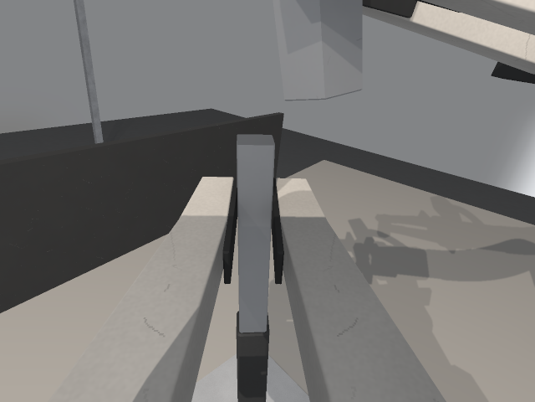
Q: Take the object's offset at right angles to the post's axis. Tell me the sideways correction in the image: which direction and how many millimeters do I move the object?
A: Left, 15.2 mm

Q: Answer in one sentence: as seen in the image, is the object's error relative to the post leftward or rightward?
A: Its error is rightward.

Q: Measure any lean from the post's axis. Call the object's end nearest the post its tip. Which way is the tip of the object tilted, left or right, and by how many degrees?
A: Right, 10 degrees

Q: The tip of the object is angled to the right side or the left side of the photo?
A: It is angled to the right side.

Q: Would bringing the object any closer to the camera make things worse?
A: Yes
